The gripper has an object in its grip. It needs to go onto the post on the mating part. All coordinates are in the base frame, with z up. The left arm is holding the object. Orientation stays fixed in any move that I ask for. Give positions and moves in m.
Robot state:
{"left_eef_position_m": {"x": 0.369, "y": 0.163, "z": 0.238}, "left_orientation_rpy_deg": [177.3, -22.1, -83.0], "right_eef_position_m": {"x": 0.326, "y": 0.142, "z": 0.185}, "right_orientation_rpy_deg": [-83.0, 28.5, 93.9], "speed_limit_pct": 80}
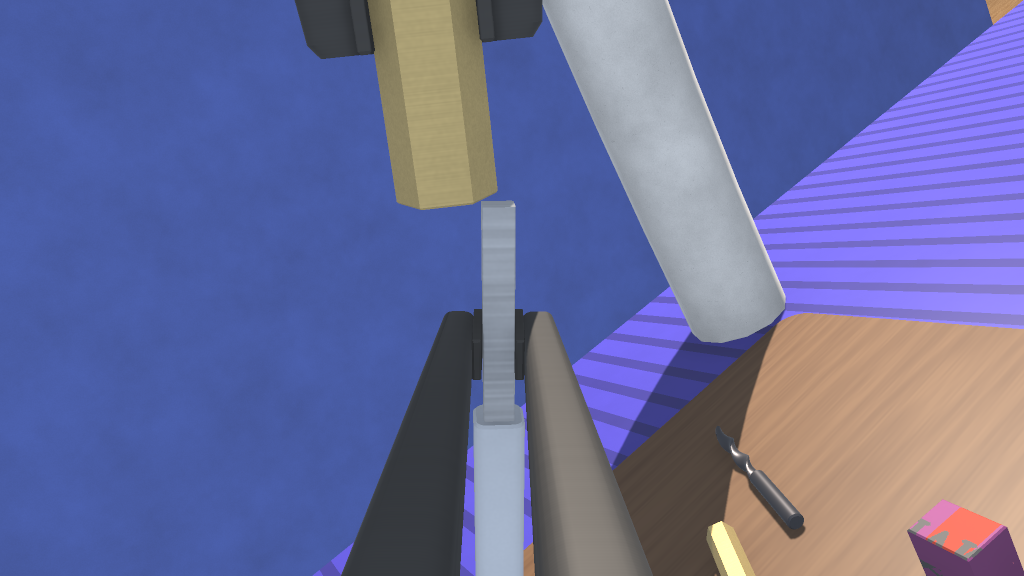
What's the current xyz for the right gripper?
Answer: {"x": 0.326, "y": 0.142, "z": 0.185}
